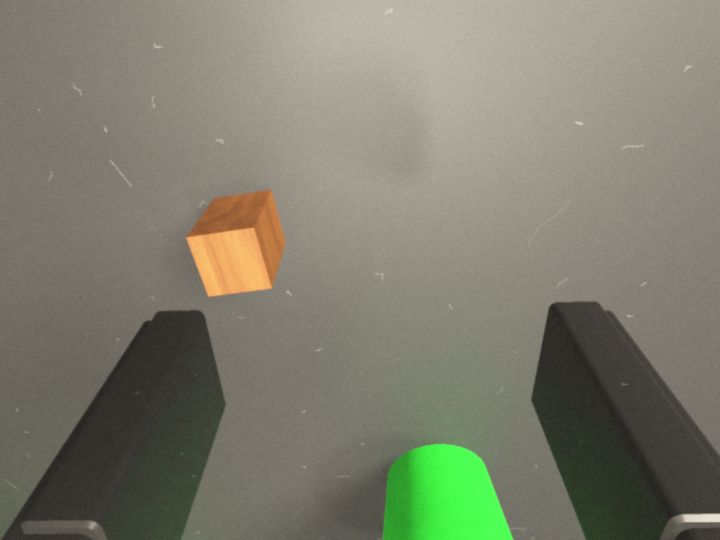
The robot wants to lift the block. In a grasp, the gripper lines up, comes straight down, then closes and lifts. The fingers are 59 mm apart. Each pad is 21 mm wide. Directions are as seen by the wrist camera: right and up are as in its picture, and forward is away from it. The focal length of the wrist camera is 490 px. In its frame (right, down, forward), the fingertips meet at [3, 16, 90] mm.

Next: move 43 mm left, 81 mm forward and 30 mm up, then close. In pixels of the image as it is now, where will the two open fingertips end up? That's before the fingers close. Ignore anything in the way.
[162, 232] and [330, 227]

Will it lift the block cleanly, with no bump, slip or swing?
Yes

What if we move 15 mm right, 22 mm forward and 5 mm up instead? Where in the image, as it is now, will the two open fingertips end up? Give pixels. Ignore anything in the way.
[310, 323] and [570, 317]

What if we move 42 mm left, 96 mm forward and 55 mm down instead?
[181, 457] and [335, 455]

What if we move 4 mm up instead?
[216, 337] and [538, 330]

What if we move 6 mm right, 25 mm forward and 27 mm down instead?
[271, 454] and [524, 451]

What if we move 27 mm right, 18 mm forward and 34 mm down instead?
[361, 499] and [632, 496]
